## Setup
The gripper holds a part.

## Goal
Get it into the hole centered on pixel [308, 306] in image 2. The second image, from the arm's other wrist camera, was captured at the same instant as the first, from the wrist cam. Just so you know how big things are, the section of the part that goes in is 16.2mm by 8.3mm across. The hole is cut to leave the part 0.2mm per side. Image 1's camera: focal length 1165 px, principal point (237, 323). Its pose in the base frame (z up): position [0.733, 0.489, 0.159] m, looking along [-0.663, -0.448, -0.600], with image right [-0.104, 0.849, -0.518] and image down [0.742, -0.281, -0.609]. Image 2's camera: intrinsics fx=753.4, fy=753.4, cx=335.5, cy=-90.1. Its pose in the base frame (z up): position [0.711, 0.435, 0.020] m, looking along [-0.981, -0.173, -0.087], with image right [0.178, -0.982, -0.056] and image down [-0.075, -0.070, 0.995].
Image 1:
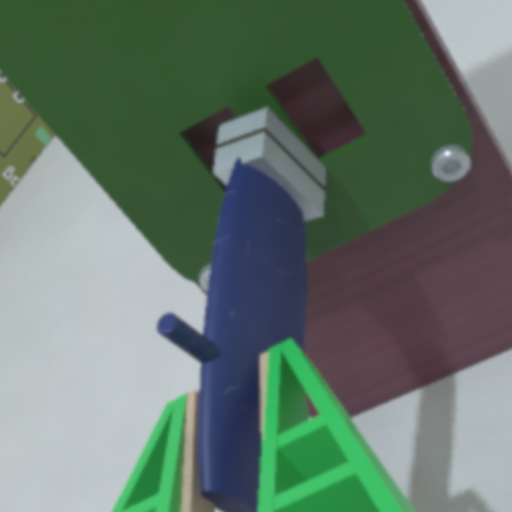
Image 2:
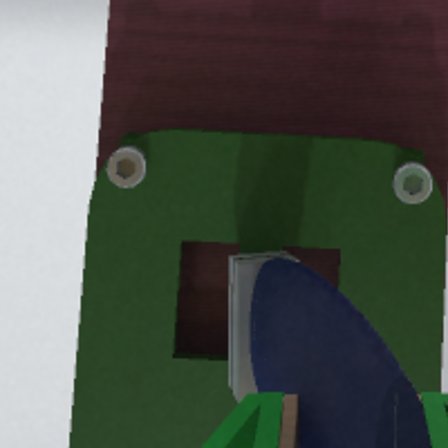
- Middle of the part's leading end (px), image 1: (274, 145)
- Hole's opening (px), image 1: (232, 158)
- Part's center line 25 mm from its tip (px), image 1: (260, 290)
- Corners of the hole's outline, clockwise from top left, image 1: (178, 132), (228, 105), (284, 183), (236, 207)
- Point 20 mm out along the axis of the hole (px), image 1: (238, 241)
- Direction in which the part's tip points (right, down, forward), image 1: [0.09, -0.87, 0.48]
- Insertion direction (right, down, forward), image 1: [-0.05, -0.68, 0.73]
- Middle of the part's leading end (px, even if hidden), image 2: (256, 313)
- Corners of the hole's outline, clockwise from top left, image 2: (281, 245), (340, 249), (334, 367), (274, 363)
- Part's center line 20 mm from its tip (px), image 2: (288, 352)
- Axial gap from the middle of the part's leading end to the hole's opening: 2.7 mm
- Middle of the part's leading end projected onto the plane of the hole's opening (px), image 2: (258, 305)
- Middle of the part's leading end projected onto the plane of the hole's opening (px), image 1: (272, 135)

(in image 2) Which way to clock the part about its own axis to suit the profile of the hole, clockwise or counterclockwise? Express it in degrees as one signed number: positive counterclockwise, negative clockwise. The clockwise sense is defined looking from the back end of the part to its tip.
-3

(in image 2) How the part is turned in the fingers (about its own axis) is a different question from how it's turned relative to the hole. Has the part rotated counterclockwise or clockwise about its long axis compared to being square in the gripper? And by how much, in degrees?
Counterclockwise, 2°

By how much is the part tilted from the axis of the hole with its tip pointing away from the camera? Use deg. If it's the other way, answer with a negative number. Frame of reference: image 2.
13

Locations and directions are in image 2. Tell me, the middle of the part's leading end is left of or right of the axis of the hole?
Left

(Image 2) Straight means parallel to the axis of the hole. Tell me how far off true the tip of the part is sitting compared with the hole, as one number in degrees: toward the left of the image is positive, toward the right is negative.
15°

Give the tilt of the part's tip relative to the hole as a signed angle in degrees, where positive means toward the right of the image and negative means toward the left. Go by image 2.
-15°
